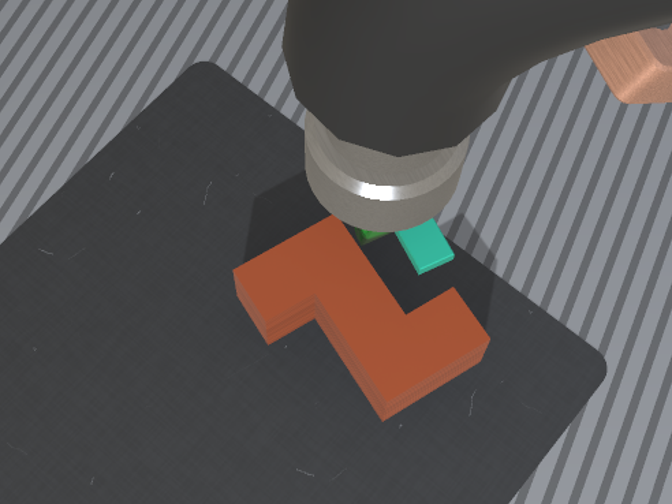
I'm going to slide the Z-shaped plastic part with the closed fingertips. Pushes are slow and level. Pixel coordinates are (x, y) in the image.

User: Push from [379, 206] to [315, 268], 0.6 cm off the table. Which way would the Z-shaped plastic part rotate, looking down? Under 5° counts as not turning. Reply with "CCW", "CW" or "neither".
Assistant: CCW
